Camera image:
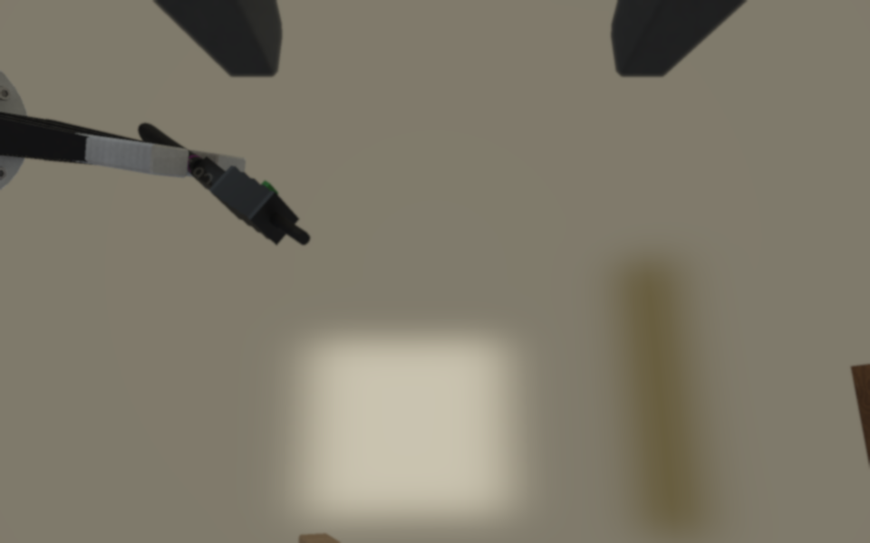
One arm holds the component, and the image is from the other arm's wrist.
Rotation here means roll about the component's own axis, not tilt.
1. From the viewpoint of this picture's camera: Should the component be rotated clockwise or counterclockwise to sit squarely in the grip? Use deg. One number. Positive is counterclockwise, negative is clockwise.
30

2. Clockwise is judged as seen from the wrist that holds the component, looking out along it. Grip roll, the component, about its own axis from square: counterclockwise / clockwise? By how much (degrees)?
counterclockwise, 30°

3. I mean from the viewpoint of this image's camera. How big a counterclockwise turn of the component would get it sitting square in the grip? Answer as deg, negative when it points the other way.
30

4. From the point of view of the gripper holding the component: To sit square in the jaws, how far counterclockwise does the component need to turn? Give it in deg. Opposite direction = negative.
-30
